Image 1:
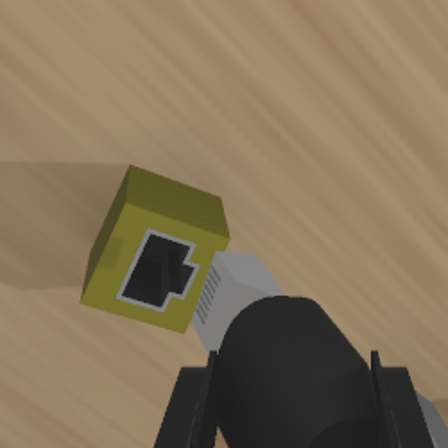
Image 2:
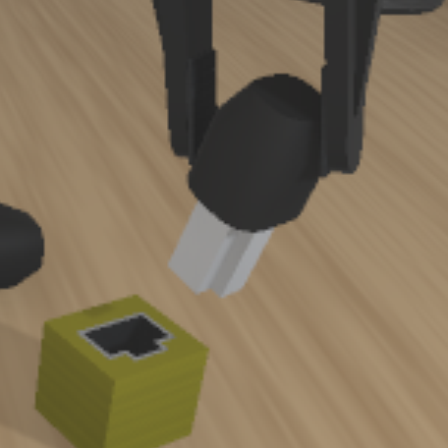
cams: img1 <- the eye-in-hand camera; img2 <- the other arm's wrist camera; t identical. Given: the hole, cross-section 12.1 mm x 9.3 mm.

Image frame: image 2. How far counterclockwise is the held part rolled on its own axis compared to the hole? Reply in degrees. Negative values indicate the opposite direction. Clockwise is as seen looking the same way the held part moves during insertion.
+6
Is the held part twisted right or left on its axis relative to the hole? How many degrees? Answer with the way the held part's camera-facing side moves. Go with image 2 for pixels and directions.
6° right
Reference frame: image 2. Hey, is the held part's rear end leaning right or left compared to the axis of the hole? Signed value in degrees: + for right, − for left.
+13
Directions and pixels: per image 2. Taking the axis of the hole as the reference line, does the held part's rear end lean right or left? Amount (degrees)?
13° right
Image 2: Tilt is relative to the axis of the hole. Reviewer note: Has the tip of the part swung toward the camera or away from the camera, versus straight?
The tip has swung 10° away from the camera.
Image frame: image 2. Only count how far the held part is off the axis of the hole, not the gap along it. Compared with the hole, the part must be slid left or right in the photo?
Left
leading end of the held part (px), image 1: (222, 286)
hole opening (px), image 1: (156, 271)
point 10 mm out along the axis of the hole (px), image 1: (156, 305)
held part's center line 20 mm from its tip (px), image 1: (281, 380)
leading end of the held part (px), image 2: (206, 271)
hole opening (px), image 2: (126, 334)
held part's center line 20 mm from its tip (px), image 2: (257, 169)
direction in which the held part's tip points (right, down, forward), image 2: [-0.23, 0.70, 0.67]
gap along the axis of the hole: 13 mm
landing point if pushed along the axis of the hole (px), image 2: (192, 344)
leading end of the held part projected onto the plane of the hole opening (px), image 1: (214, 243)
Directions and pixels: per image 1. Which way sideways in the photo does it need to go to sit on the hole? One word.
left
